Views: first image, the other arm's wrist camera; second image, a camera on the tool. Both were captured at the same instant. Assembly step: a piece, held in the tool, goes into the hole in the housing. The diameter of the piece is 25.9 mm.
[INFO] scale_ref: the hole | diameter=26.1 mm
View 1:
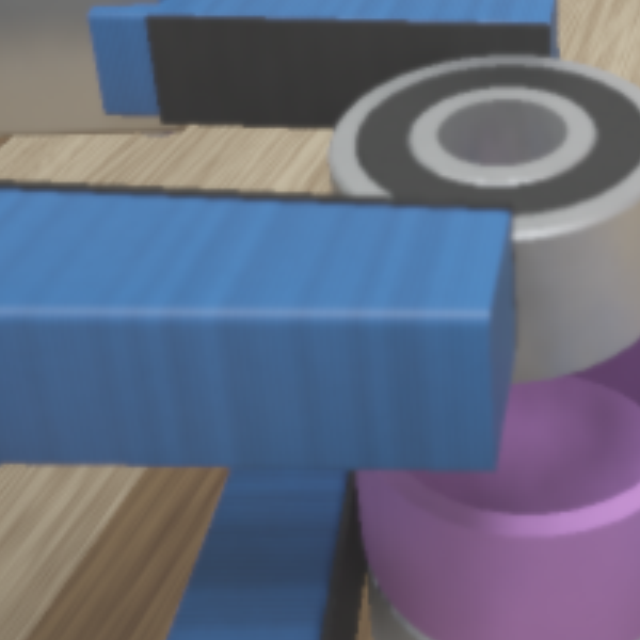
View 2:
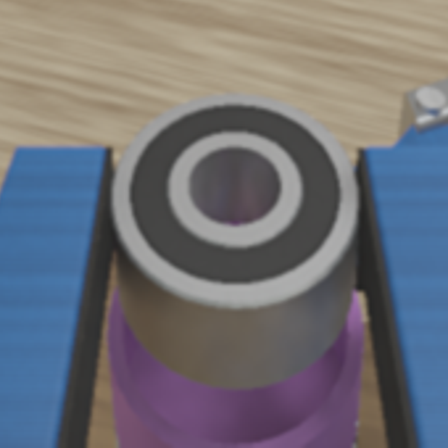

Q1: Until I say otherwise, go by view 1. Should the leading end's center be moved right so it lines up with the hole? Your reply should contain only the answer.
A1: yes

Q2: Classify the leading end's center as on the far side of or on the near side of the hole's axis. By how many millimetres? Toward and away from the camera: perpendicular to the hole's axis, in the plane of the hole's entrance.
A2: far side, 0.1 mm

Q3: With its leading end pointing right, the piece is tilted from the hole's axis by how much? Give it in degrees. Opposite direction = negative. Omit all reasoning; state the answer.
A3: 0

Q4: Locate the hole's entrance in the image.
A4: [532, 376]

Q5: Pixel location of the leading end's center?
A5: [507, 260]

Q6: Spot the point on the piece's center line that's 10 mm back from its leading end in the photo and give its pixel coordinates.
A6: [503, 147]

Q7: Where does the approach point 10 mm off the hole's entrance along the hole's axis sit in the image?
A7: [529, 273]

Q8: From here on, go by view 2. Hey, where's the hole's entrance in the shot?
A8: [234, 317]

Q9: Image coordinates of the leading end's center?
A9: [235, 262]

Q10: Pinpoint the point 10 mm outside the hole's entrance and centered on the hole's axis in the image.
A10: [234, 255]

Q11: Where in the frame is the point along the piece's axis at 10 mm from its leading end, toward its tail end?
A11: [234, 194]

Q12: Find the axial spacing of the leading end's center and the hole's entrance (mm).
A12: 11.2 mm

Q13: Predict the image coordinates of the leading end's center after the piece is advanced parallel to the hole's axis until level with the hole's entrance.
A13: [235, 332]

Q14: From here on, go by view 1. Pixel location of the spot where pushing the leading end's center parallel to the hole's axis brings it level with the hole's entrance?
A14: [511, 376]

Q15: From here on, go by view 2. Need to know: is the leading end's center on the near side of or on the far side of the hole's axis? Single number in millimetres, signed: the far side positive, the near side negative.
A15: -1.7

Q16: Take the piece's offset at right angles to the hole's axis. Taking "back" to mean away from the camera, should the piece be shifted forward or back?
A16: back
